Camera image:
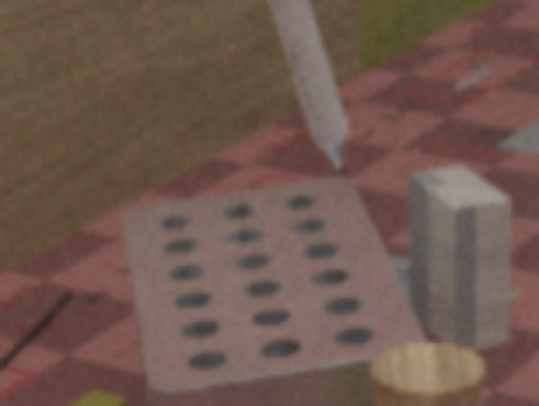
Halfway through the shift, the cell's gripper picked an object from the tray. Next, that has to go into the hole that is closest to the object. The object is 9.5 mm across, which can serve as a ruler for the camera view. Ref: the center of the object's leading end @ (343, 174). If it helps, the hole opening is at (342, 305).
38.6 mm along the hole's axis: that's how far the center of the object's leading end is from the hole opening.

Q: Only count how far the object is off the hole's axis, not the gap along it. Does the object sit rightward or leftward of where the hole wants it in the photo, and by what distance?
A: Rightward, 4.3 mm

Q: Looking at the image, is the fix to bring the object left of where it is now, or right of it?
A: The fix is to bring it left.

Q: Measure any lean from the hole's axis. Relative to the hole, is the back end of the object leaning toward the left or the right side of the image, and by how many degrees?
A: Toward the left side, 8.9 degrees

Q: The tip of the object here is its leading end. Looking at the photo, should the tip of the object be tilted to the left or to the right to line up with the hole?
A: To the left.

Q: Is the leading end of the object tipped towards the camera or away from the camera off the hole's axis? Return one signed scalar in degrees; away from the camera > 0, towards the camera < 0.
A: 17.7

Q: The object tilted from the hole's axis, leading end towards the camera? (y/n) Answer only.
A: No

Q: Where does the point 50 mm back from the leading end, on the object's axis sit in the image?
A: (295, 24)

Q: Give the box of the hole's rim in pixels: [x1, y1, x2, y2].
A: [322, 297, 362, 314]

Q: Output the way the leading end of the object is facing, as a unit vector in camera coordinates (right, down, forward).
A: [0.25, 0.76, 0.59]

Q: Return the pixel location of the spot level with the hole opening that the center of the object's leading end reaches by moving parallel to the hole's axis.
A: (358, 307)

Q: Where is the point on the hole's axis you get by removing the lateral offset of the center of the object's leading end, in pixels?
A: (327, 173)
